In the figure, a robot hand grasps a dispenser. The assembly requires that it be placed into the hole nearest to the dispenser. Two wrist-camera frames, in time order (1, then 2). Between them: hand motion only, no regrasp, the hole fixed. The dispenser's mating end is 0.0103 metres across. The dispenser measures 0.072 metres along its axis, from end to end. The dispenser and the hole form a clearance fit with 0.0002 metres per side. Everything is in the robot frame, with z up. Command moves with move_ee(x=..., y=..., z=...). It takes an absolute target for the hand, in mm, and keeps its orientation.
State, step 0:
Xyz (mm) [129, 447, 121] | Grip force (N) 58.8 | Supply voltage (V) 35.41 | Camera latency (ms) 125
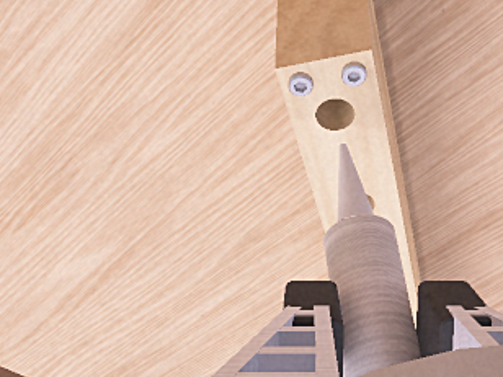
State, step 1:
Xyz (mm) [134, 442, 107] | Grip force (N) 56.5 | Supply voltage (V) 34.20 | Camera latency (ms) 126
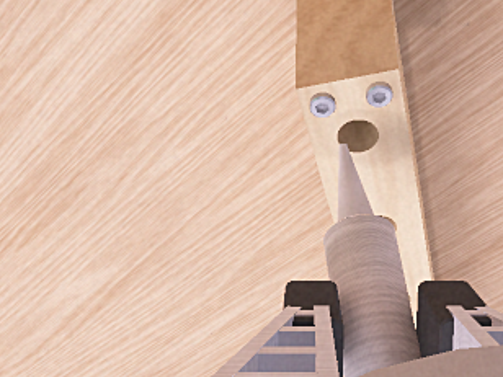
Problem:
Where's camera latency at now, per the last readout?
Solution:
126 ms
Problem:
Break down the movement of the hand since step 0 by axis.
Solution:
[5, -5, -14]
